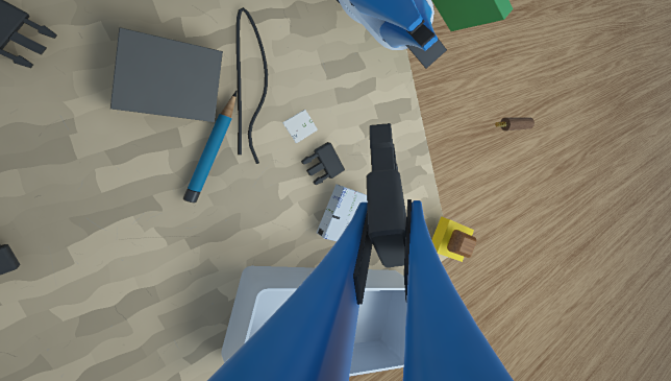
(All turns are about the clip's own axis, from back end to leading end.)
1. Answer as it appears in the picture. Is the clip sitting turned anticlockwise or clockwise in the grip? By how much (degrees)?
0.1 deg clockwise
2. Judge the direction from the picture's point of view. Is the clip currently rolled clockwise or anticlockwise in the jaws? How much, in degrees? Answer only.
0.1 deg clockwise
